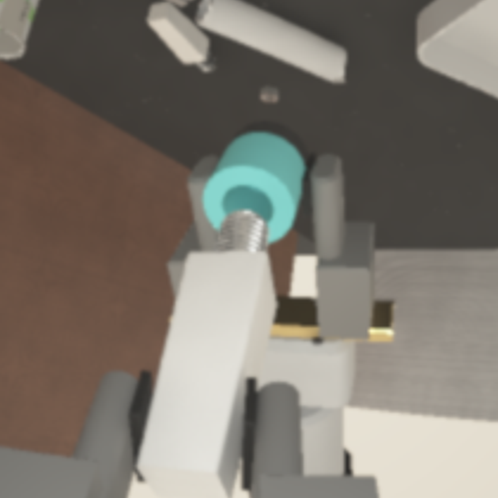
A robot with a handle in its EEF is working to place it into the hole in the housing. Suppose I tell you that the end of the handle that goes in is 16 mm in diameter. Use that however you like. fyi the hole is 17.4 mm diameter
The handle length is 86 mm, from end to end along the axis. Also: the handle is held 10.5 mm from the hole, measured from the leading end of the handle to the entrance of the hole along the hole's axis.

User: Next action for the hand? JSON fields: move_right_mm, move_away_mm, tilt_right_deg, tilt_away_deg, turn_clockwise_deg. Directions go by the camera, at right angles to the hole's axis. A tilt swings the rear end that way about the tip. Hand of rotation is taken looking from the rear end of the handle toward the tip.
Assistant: {"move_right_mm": -1.9, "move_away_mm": -0.4, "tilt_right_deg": -6, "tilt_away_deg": -2, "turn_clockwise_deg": 0}
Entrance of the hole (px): [247, 207]
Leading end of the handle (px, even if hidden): [245, 228]
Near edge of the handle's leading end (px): [252, 212]
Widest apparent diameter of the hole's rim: 53 px
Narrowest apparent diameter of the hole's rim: 43 px
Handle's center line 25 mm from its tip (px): [231, 285]
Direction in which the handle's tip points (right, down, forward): [0.15, -0.62, 0.77]
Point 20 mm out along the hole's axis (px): [232, 243]
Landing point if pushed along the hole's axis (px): [252, 210]
